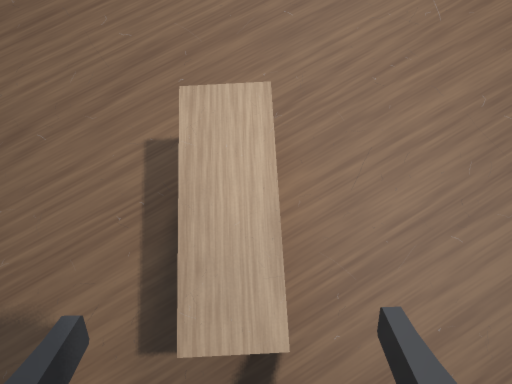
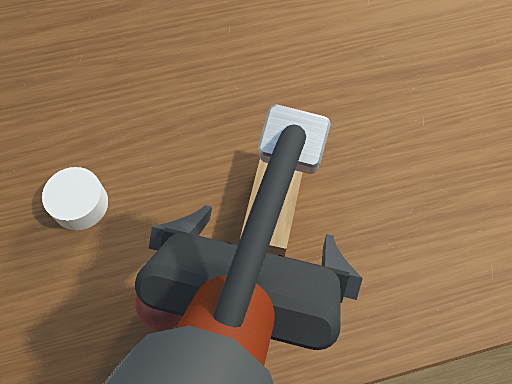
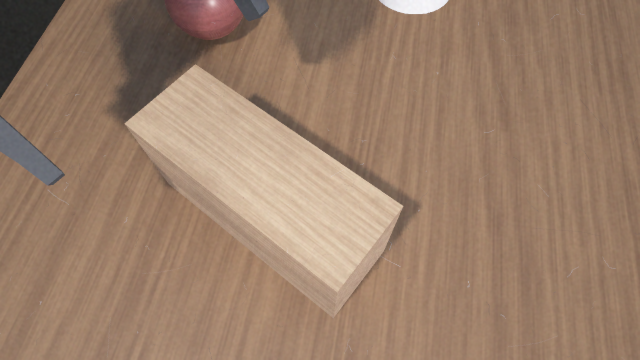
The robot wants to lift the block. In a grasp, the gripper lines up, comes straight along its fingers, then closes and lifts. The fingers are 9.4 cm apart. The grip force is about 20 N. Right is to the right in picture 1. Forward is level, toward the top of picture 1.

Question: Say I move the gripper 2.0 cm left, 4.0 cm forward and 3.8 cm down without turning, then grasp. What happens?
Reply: It's held firmly, and lifts cleanly.

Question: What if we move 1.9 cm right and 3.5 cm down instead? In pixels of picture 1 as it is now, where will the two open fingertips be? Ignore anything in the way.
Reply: [171, 321] and [400, 315]
